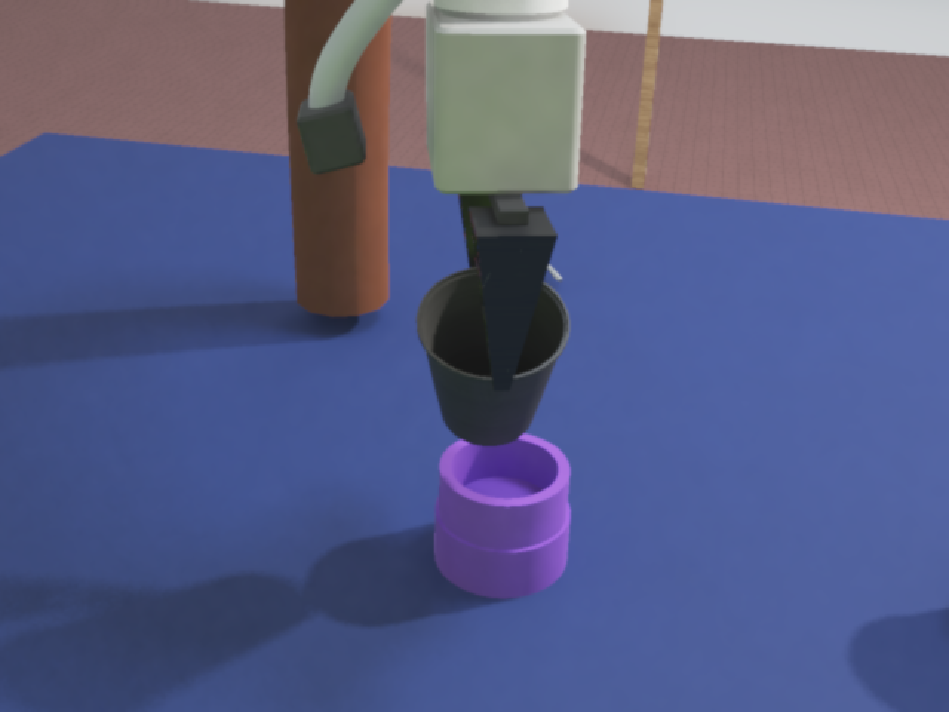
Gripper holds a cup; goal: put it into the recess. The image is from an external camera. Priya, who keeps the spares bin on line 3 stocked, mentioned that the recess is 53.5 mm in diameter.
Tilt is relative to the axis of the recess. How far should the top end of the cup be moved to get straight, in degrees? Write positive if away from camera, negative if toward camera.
+20°
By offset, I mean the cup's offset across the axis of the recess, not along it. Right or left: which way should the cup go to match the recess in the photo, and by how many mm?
Right, 10 mm
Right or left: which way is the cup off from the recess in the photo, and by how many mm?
Left, 10 mm
